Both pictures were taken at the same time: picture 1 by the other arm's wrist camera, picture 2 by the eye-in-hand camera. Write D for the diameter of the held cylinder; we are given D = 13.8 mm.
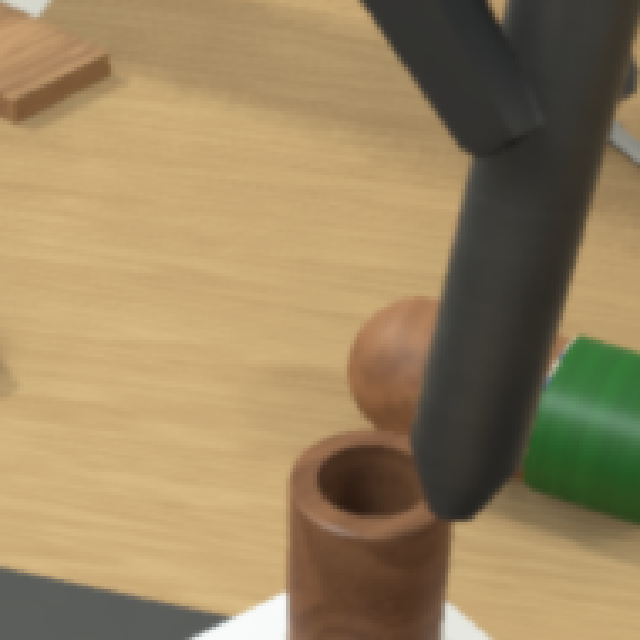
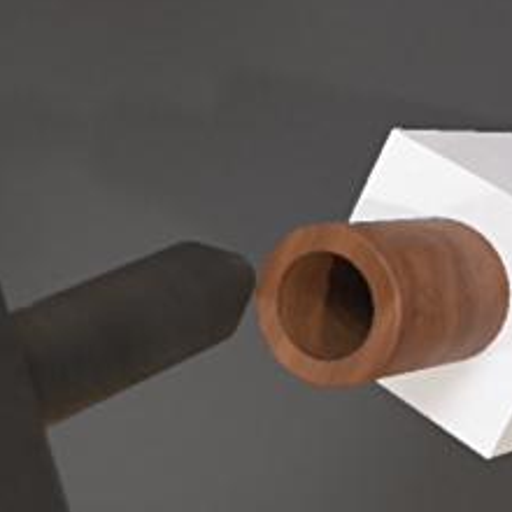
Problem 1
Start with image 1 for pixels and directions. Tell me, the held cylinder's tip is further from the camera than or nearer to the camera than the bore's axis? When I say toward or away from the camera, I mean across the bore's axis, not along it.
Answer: nearer

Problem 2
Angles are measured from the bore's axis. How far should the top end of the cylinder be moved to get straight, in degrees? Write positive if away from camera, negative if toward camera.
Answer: -11°

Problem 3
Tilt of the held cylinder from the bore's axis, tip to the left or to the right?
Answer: left

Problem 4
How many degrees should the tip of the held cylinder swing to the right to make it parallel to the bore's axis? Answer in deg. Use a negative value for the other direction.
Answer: 7

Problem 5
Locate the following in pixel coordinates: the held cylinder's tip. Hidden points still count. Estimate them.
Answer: (451, 508)

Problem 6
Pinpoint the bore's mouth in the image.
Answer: (373, 480)

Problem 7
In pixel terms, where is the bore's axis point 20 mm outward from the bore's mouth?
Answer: (381, 347)

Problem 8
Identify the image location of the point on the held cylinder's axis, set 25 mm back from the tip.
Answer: (497, 319)

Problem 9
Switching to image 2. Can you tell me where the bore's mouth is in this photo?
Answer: (324, 305)

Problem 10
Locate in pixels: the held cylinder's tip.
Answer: (236, 275)

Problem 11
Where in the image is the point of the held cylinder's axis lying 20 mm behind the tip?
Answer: (140, 319)

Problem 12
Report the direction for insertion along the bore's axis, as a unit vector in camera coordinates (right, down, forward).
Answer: [0.69, 0.01, 0.72]

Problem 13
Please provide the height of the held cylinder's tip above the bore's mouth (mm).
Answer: 2 mm

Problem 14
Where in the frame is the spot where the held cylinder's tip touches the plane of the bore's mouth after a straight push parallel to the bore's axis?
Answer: (246, 274)

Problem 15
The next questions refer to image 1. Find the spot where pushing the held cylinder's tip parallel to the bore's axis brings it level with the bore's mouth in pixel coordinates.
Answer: (450, 523)

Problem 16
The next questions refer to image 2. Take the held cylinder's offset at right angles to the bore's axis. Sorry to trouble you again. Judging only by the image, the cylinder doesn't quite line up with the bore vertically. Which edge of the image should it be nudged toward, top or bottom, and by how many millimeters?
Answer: Bottom, 5 mm

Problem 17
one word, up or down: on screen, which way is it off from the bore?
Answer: up

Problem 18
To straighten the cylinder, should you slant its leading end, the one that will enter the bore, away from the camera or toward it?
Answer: away

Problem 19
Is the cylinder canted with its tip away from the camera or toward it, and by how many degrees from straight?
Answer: Tip toward the camera, 5°
